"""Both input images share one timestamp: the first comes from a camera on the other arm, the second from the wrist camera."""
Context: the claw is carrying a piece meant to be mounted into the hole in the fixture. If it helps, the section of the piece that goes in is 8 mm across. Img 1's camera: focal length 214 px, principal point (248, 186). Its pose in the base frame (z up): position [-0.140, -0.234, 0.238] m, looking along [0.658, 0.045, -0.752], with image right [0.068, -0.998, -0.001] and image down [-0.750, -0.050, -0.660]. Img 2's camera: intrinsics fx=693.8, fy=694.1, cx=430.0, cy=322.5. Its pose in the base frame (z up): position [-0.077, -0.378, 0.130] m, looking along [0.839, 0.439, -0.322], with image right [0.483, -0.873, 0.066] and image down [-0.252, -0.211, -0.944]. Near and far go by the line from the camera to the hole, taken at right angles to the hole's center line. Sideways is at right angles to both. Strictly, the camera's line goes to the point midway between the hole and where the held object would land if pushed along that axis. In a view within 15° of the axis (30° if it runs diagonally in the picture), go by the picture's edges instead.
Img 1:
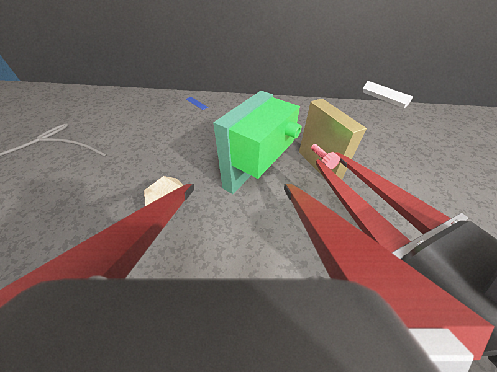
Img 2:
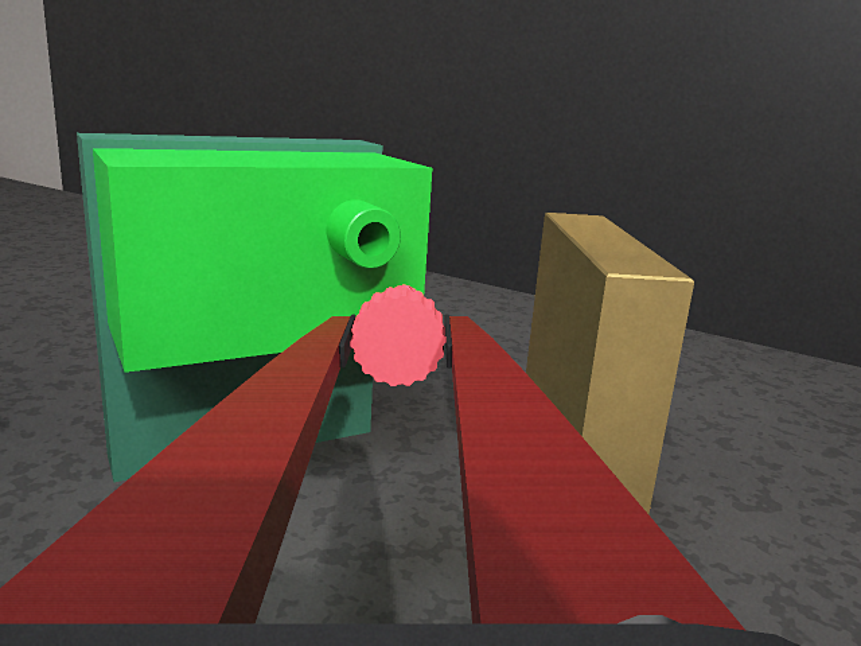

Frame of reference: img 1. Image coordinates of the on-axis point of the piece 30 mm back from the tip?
(330, 161)

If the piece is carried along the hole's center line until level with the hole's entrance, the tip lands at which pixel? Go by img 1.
(296, 139)

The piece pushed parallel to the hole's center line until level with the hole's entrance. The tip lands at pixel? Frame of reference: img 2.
(365, 275)

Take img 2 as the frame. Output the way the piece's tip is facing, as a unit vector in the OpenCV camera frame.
[0.00, -0.29, 0.96]

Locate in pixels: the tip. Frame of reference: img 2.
(404, 299)

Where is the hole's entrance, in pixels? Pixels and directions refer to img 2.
(373, 239)

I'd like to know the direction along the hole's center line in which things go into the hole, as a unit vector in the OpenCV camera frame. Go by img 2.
[-0.49, -0.31, 0.82]

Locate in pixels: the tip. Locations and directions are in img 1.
(313, 146)

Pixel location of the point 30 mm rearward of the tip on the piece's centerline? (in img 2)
(398, 337)

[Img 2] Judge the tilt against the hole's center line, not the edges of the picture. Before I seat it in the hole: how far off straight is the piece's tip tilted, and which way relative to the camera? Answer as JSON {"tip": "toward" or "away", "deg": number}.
{"tip": "away", "deg": 27.0}

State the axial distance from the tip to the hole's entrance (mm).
23.2 mm

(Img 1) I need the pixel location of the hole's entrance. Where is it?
(298, 131)

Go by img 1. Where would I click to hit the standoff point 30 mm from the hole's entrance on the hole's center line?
(322, 140)

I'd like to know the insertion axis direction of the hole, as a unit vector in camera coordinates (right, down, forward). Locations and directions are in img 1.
[-0.81, -0.44, 0.39]

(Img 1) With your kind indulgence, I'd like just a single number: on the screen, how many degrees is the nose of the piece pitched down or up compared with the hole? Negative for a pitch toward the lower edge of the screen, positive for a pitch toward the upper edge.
+15.1°

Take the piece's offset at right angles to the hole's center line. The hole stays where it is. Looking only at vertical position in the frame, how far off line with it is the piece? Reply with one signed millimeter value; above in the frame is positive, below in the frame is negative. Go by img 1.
-9.4 mm

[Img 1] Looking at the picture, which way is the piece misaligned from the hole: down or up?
Down
